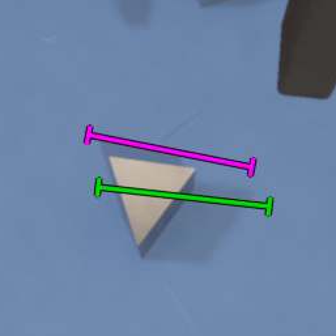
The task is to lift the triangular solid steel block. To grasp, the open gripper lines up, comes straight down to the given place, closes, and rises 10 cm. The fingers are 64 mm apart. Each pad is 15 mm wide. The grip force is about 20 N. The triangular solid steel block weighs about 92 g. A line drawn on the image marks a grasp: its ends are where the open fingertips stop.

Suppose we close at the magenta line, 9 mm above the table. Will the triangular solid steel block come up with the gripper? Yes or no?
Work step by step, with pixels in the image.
Open fingertips: (88, 134) and (251, 167)
Way in: clear.
Between the pads: nothing. They close 3 mm to the side of it.
Answer: No
